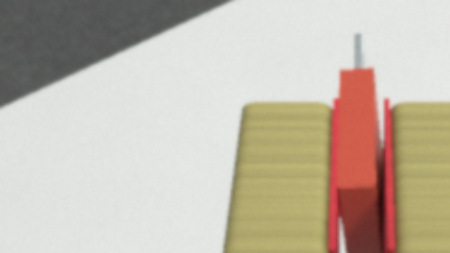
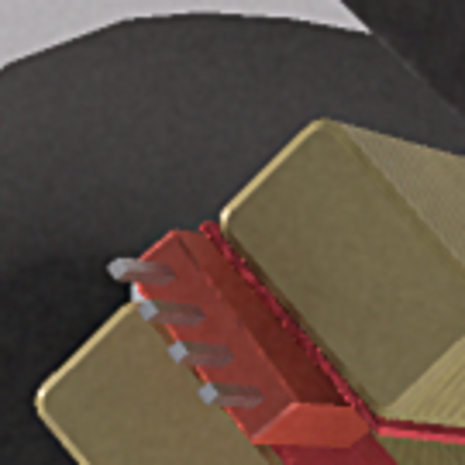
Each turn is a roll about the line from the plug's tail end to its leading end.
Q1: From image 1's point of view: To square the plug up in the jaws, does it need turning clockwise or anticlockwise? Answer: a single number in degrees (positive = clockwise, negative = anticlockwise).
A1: 5
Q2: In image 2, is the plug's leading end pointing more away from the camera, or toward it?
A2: Toward
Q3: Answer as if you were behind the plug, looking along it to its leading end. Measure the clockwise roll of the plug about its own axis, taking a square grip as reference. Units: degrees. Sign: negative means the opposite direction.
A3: -5
